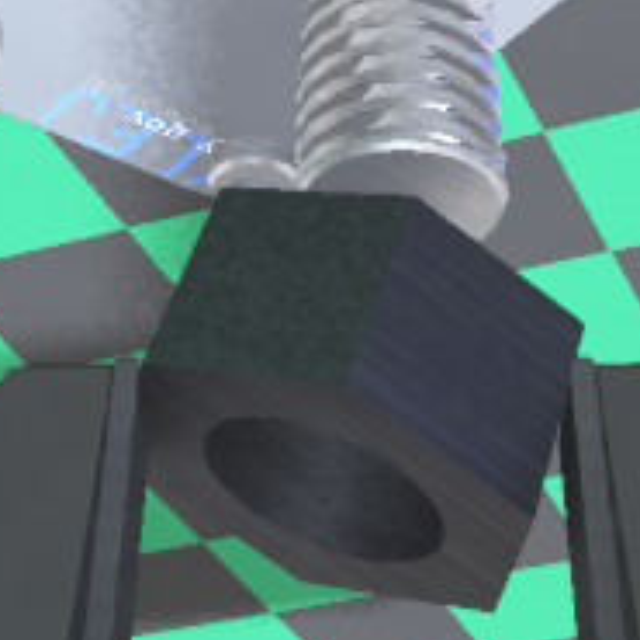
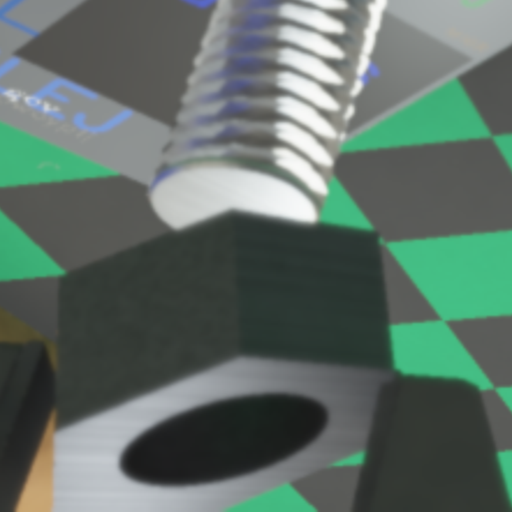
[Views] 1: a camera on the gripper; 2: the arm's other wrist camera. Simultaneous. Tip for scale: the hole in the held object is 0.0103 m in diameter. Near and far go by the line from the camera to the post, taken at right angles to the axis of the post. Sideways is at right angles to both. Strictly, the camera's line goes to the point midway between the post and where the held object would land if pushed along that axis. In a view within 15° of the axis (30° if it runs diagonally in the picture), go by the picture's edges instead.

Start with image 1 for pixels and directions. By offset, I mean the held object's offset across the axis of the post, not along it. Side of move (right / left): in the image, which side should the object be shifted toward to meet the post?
Right
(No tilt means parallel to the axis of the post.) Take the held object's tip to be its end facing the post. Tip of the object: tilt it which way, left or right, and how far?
19° to the left
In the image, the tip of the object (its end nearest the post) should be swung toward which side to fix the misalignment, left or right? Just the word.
left
